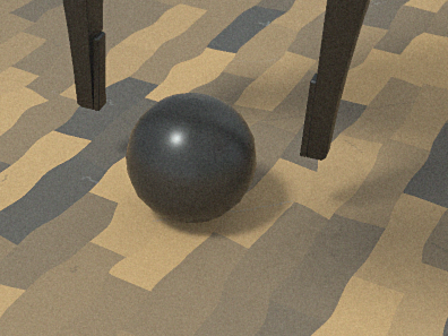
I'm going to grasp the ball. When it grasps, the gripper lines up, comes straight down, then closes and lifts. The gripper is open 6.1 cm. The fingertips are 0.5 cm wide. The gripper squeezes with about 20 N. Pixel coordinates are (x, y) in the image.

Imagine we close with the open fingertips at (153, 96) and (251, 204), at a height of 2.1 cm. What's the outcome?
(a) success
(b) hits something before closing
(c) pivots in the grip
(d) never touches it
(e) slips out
a
